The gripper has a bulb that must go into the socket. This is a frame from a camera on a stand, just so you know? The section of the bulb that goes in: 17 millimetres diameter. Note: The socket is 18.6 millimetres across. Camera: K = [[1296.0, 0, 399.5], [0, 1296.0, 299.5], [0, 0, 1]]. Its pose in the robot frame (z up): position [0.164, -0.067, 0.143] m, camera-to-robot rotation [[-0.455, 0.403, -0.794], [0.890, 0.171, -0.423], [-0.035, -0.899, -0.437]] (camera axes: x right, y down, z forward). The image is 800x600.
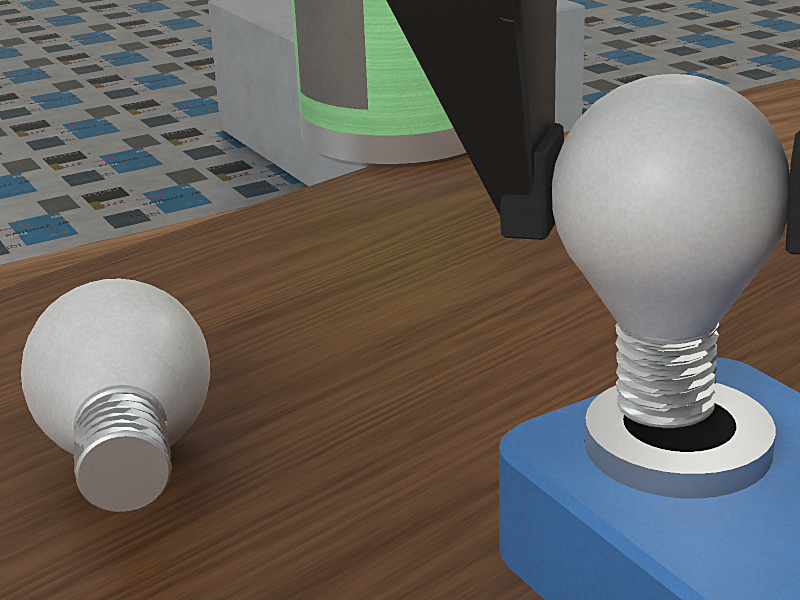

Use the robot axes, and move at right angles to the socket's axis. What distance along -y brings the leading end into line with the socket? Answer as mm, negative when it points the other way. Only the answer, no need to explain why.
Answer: -3.5

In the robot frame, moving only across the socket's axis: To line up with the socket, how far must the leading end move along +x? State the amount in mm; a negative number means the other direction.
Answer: 3.7

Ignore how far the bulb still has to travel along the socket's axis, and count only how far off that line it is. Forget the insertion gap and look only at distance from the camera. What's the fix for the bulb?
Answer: Move it toward the camera.

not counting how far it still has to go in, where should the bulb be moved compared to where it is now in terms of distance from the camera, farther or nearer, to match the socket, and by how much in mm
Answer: nearer, 4.4 mm

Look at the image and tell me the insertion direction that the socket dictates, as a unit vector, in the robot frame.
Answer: [0.00, 0.00, -1.00]

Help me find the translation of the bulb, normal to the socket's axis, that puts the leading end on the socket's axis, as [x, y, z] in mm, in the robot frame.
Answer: [3.7, 3.5, 0.0]

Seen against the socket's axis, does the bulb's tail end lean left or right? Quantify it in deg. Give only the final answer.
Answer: left, 2°
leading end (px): (665, 405)
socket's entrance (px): (679, 421)
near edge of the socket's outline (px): (677, 451)
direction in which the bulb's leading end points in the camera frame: [0.07, 0.90, 0.42]

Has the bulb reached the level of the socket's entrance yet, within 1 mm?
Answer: yes
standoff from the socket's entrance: 0.4 mm
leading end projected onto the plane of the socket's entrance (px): (665, 407)
